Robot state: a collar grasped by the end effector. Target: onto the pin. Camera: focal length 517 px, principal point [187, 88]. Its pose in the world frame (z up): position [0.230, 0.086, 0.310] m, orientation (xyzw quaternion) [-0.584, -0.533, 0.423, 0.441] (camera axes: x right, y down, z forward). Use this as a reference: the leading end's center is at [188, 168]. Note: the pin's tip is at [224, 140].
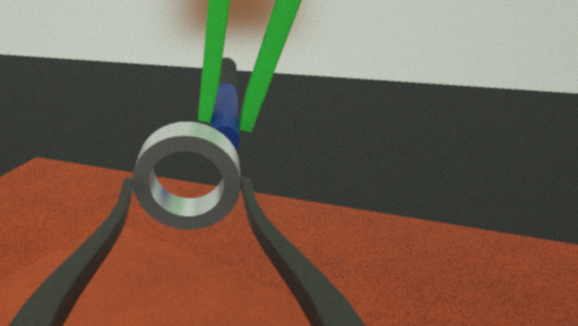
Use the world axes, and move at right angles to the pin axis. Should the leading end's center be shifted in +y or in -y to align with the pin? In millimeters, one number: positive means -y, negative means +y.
-11.5
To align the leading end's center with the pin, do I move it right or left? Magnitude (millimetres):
right, 11.7 mm
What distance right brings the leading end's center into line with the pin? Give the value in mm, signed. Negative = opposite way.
11.7
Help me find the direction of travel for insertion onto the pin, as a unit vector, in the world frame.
[-0.99, 0.15, 0.01]
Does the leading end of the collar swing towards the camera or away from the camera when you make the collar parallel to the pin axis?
away
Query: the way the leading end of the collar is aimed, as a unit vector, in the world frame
[-0.98, 0.15, 0.10]
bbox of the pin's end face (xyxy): [209, 126, 239, 154]
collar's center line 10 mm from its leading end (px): [186, 183]
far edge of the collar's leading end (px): [184, 211]
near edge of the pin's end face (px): [225, 126]
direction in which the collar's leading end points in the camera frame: [0.07, -0.35, 0.93]
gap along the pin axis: 27.6 mm
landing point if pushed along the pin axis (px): [193, 138]
